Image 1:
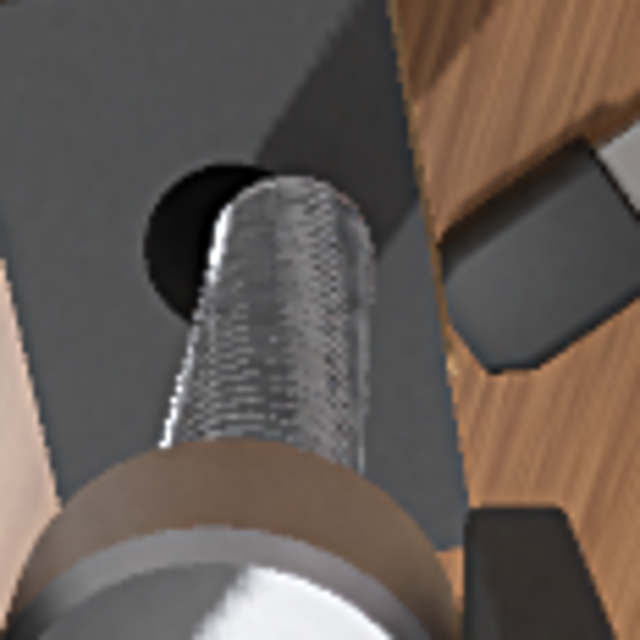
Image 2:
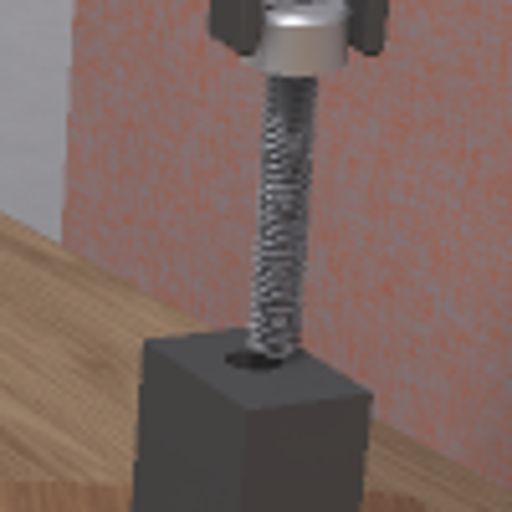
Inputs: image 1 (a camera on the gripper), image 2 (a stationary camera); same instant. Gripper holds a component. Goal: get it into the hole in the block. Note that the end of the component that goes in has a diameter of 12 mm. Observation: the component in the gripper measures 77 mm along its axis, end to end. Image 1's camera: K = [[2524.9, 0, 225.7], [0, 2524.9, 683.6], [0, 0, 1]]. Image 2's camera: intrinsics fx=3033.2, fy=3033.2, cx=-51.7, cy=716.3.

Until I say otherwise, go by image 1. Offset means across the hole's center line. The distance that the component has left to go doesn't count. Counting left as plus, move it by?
4.7 mm
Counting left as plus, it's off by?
-4.7 mm
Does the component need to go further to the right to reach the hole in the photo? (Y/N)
N
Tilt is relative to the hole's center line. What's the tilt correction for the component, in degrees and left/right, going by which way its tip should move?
3° left
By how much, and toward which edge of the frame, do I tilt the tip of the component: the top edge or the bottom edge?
3° toward the bottom edge
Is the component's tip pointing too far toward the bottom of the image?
No
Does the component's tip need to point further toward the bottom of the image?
Yes
